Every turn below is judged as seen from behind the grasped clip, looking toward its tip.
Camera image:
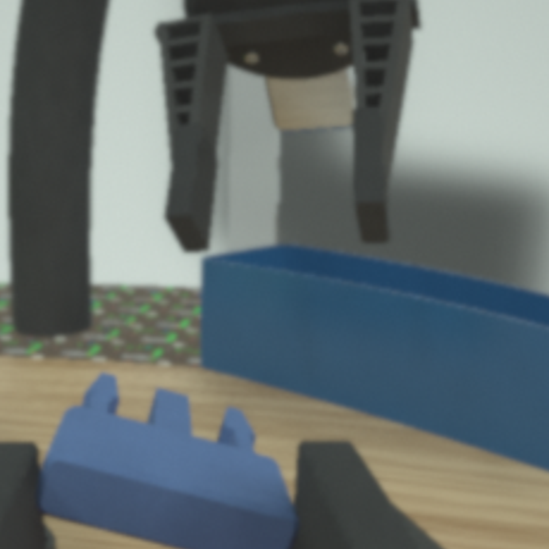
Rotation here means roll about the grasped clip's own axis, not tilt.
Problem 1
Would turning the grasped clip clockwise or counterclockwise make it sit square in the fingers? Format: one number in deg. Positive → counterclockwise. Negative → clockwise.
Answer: 16
